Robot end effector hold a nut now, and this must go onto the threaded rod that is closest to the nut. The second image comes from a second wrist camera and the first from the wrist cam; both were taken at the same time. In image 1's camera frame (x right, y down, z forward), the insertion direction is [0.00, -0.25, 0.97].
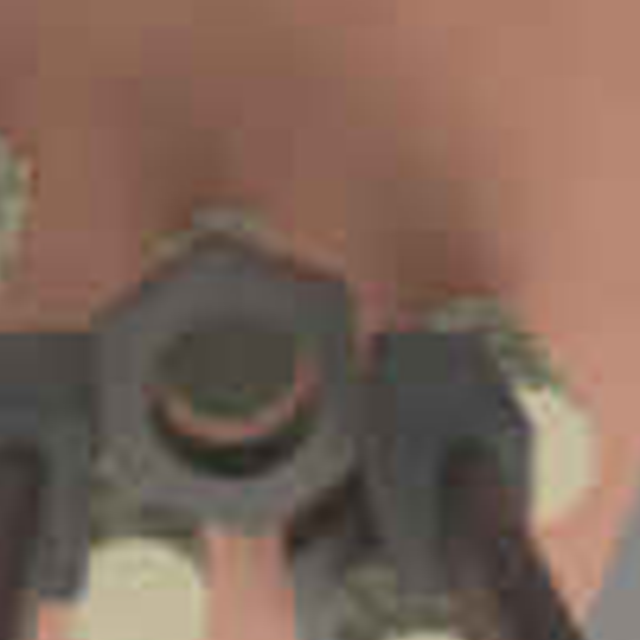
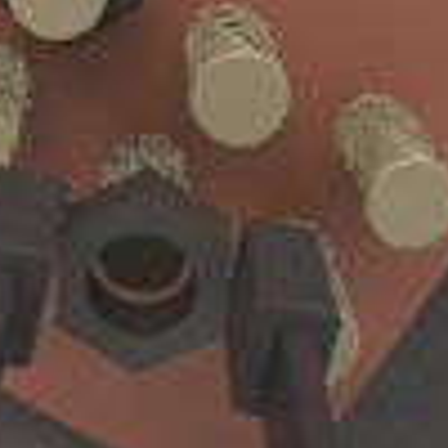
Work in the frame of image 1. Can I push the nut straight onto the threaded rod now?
Yes. It's lined up and straight, so guide it straight on.
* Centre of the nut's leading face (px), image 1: (229, 363)
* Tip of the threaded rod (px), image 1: (229, 356)
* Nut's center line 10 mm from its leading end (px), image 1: (232, 396)
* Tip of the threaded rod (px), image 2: (143, 250)
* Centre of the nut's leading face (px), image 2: (143, 253)
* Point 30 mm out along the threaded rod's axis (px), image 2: (137, 357)
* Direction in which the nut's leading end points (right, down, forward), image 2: [0.04, -0.28, 0.96]
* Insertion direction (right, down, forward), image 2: [0.04, -0.27, 0.96]
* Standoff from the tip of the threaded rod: 1.5 mm
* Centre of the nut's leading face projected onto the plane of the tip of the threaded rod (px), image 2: (143, 249)
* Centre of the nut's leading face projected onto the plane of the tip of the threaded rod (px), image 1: (228, 358)
